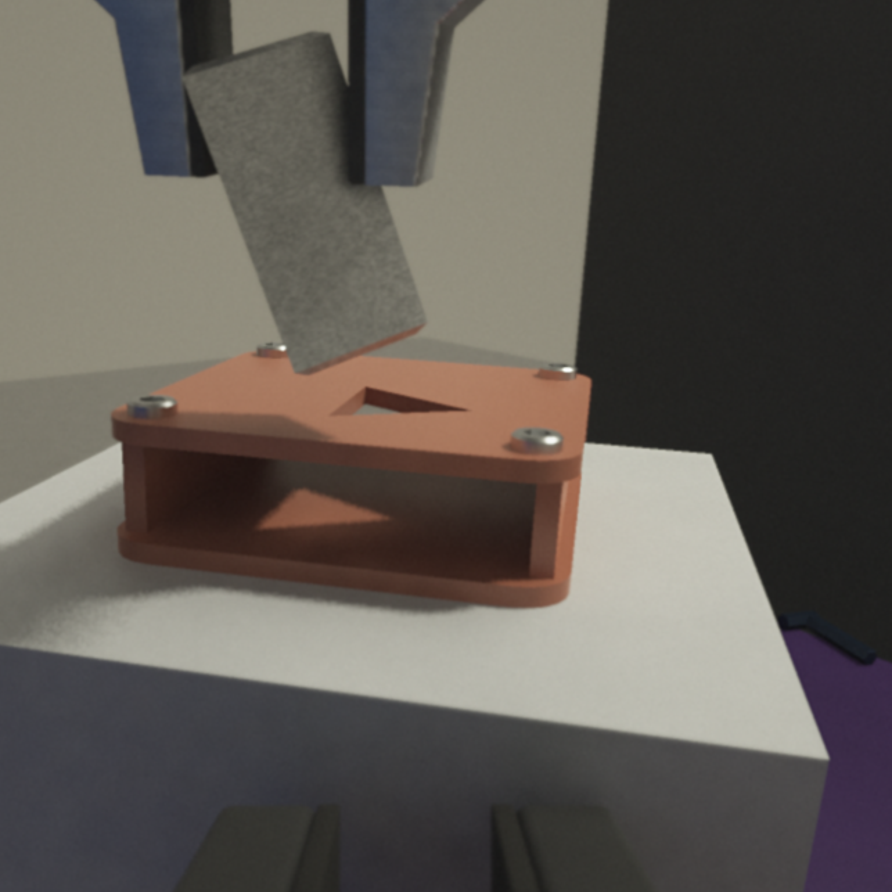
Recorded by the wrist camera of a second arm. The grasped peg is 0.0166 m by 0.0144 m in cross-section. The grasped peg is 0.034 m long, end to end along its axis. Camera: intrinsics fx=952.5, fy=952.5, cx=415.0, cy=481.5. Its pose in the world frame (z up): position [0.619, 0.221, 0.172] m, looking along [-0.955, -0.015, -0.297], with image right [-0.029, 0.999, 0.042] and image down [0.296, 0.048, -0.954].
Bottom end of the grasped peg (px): (354, 354)
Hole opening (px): (389, 403)
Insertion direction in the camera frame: [-0.04, 0.95, 0.30]
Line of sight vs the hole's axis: 77 degrees
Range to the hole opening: 13.2 cm
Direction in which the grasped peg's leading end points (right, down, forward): [0.33, 0.91, 0.24]
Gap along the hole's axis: 9.6 mm
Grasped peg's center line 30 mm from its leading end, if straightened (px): (360, 80)
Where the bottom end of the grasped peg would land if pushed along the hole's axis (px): (352, 432)

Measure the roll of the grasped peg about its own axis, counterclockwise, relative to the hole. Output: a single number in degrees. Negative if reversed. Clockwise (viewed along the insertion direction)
0

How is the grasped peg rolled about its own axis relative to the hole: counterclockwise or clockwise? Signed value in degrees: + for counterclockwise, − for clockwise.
0

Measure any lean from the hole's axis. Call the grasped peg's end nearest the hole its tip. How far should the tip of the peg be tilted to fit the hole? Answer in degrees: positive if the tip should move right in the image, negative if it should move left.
-21°

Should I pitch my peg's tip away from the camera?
Yes.

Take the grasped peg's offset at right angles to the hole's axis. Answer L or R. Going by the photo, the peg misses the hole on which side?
L

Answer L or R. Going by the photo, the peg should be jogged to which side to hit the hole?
R

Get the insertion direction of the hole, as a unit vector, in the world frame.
[0.00, 0.00, -1.00]

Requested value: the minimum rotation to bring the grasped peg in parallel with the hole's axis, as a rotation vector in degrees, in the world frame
[-21, 2, 0]

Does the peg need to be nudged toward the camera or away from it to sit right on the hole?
Away from it

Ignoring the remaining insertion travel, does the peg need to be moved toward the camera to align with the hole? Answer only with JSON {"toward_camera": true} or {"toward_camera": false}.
{"toward_camera": false}

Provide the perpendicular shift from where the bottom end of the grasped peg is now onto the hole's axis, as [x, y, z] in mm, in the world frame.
[-17.1, 3.5, 0.0]
